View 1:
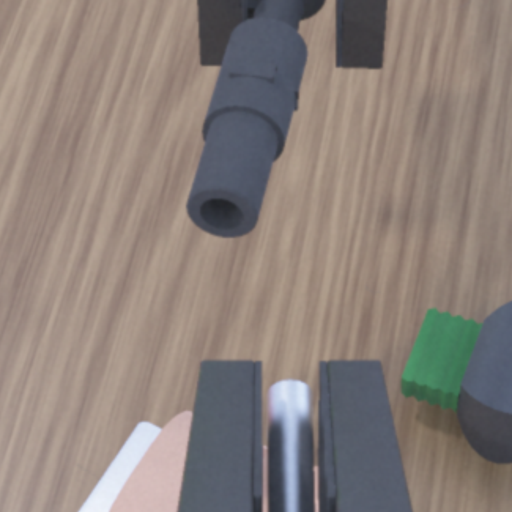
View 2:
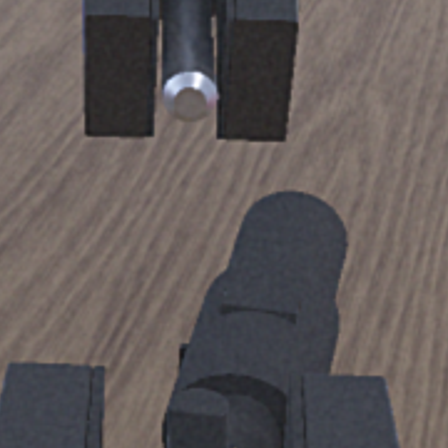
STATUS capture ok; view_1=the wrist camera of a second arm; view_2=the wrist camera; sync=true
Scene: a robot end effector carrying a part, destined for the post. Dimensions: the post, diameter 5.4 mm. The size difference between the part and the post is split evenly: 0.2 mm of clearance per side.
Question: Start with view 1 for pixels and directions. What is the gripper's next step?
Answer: Swing the part's tail end 11 degrees left, pivoting on its leading end. Shift the part 8.6 mm right. Then push it straight on.
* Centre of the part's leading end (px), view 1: (221, 214)
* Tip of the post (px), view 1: (289, 386)
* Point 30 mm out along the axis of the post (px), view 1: (287, 201)
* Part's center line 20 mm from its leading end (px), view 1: (251, 110)
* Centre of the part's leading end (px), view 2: (293, 238)
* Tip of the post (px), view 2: (190, 101)
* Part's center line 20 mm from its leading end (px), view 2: (260, 353)
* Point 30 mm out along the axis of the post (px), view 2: (196, 246)
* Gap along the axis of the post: 27.8 mm
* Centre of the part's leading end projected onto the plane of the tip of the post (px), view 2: (278, 104)
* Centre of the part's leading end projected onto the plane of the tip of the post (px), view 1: (217, 387)
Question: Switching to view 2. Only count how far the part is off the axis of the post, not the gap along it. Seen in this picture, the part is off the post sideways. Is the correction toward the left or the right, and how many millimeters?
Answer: Toward the left, 8.5 mm
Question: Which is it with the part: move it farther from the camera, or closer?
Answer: Move it closer to the camera, 1.1 mm.
